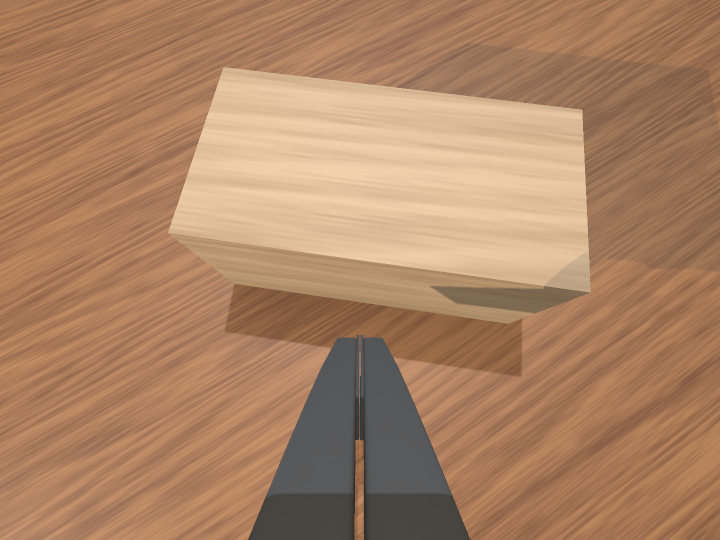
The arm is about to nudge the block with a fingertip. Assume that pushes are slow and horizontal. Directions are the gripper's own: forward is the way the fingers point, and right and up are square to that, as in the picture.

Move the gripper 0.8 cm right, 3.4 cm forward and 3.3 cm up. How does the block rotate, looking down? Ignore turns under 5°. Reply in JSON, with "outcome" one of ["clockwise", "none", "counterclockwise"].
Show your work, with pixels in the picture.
The push goes from (359, 355) to (385, 199).
In the picture, it goes mostly up.
The center of mass is at (381, 209). Projected to the push's height, it's at (385, 181).
The push's line passes through the center of mass.
Pushing up, through the center of mass, slides it with almost no turn.
Answer: {"outcome": "none"}
